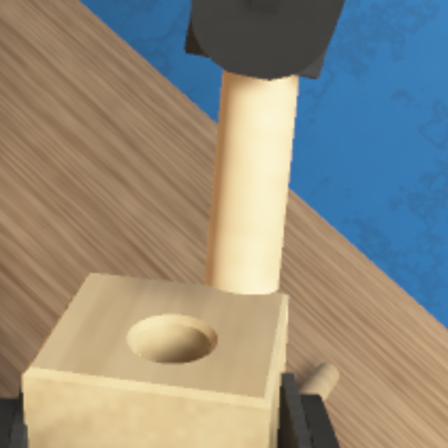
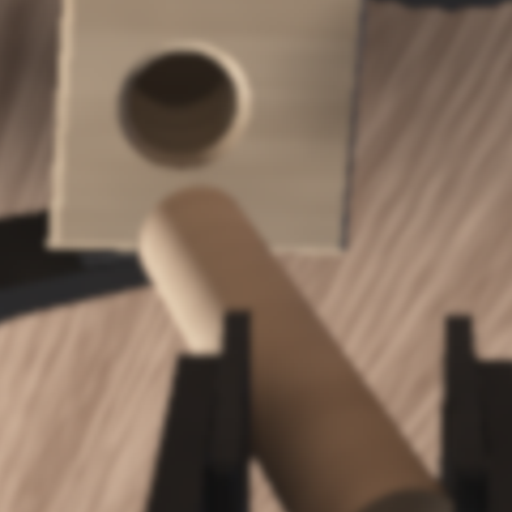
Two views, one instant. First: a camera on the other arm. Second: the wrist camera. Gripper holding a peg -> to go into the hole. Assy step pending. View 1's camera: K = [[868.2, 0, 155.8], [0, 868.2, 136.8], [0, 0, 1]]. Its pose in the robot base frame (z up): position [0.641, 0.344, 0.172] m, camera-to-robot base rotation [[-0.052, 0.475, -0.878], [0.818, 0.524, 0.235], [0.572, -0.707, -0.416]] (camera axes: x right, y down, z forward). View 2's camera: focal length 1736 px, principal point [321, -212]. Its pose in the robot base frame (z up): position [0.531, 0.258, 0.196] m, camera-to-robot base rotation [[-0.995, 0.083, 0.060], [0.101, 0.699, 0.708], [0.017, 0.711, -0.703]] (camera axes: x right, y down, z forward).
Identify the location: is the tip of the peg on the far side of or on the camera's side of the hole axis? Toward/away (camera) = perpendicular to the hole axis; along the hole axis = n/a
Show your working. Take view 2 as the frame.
View 2: tip at [193, 236], hole at [183, 106]
View 1: tip at [241, 283], hole at [172, 338]
Let g be the gap along the axis, d the offset away from view 2's camera, and s the offset to the right in view 2
s ≈ -0.6 mm
In view 2 it looks 10.9 mm out along the axis: 0.33 g + 0.94 d + 0.01 s = 10.9
In view 1 it looks 6.8 mm out along the axis: 0.85 g - 0.01 d + 0.53 s = 6.8
Solving: g = 8.5 mm, d = 8.6 mm
Final answer: Far side
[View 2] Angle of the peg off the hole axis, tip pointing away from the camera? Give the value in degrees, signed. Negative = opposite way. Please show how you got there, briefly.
Tip at [193, 236]
30 mm back along its center line: [313, 425]
If it were straight, that would be at [215, 418]
The difference has a component of 29.7 px away from the camera
At about 13.54 px/mm, that's 29.7 / 13.54 = 2.2 mm
Its tail end leans asin(2.2 / 30) = 4° that way, so its tip points towards the camera
Final answer: -4
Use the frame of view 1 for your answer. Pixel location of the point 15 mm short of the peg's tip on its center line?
[252, 165]
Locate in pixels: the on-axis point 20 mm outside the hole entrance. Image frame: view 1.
[173, 195]
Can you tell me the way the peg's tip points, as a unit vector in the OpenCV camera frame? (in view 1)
[-0.08, 0.99, 0.11]
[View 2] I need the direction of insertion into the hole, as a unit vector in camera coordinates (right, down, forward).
[-0.12, -0.16, 0.98]
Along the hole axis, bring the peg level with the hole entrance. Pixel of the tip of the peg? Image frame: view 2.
[188, 198]
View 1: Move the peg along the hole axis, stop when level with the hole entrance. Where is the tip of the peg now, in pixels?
[239, 341]
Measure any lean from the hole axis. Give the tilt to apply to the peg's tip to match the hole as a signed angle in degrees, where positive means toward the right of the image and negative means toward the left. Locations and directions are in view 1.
+4°
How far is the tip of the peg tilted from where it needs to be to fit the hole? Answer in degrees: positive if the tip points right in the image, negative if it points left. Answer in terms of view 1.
-4°
